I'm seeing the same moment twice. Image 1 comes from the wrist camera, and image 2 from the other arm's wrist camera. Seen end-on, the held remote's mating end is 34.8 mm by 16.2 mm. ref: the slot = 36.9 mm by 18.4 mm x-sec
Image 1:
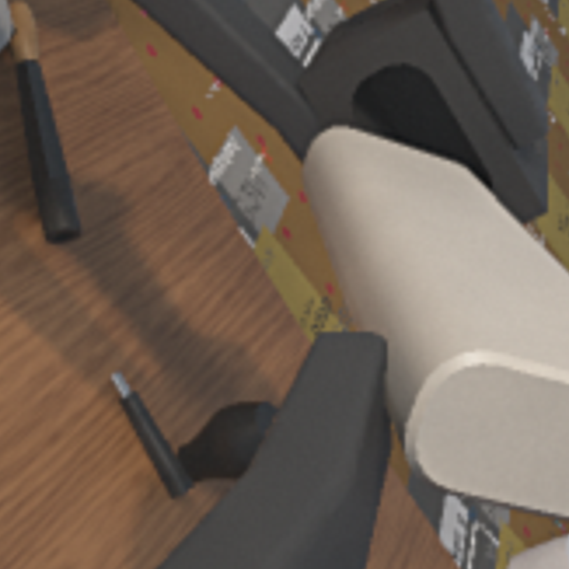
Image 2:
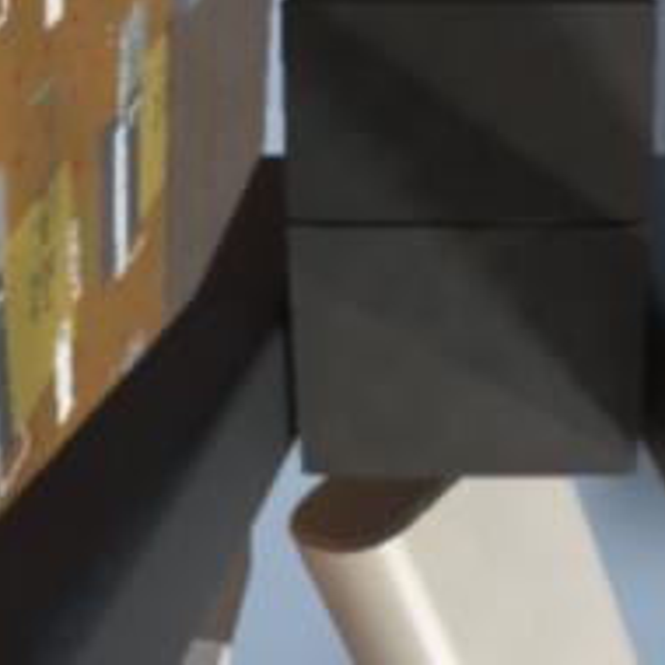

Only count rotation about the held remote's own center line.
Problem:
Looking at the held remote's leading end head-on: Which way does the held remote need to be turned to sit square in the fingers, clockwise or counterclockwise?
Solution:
Clockwise
